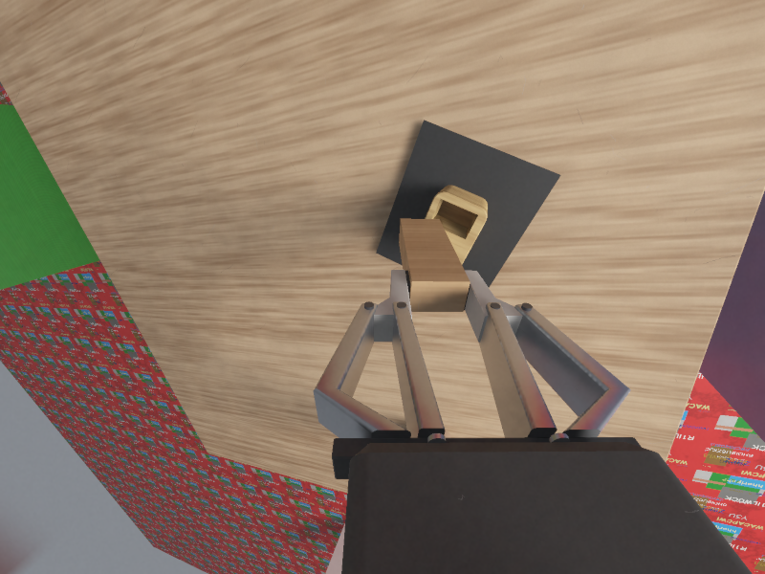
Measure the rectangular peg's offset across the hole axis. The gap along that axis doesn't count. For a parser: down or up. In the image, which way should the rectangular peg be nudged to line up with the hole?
up
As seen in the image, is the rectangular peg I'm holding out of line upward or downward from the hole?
downward
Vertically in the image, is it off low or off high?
Low
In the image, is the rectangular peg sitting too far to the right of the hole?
No
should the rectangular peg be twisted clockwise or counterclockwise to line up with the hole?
clockwise
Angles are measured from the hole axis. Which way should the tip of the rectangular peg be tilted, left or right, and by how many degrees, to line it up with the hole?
Right, 19 degrees
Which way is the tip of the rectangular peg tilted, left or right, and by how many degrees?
Left, 19 degrees
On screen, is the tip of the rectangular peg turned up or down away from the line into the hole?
up
